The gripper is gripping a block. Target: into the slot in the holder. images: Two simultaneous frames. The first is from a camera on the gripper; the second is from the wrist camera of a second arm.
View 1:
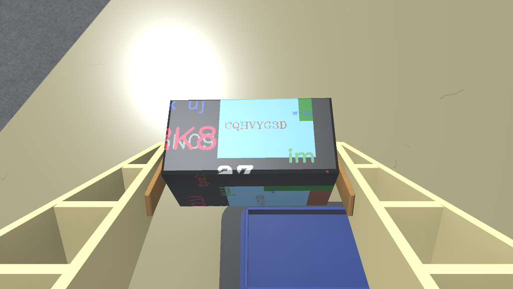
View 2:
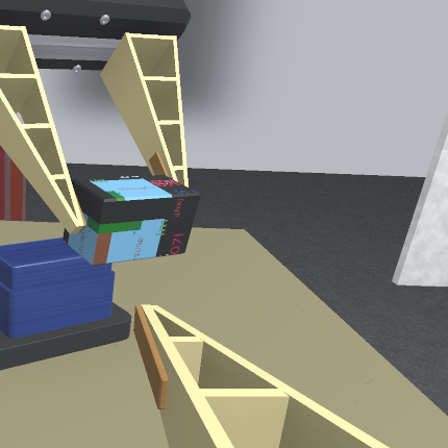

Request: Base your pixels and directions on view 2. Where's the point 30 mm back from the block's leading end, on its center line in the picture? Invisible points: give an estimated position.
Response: [136, 189]
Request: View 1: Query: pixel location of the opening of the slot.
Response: [320, 247]
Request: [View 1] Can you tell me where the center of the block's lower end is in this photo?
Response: [253, 172]
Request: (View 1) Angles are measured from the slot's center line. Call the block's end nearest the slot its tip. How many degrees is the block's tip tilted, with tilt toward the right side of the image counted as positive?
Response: 2°
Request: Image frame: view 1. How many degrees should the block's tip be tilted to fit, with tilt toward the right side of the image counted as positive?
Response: -2°
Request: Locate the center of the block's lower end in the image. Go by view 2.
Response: [124, 248]
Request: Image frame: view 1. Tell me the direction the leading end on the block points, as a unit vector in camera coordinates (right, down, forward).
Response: [0.03, 0.47, 0.88]
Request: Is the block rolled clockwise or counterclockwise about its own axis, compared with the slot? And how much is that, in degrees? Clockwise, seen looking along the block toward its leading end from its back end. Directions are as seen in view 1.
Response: 0 degrees
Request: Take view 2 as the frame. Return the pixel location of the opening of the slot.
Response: [50, 249]
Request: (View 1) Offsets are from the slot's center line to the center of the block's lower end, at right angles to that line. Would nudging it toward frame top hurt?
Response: Yes
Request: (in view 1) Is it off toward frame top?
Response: Yes
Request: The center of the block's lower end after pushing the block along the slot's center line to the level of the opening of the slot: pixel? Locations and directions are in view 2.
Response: [122, 260]
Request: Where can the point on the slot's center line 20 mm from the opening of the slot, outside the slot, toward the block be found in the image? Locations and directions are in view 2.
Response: [52, 211]
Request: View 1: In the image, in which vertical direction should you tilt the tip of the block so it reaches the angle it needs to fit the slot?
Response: Up
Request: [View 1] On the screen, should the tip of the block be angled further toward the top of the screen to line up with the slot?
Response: Yes
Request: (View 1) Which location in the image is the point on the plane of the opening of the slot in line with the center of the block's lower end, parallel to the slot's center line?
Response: [253, 177]
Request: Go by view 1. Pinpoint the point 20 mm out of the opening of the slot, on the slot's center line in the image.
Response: [330, 240]
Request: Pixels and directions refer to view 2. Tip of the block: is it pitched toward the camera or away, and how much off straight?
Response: Away, 5°
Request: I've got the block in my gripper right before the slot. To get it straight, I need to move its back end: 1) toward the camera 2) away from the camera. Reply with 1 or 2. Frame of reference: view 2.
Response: 2
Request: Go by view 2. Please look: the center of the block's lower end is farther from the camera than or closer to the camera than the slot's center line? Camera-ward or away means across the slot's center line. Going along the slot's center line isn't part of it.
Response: Closer
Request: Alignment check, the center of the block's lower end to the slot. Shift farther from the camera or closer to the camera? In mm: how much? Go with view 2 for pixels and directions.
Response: Farther, 8.8 mm
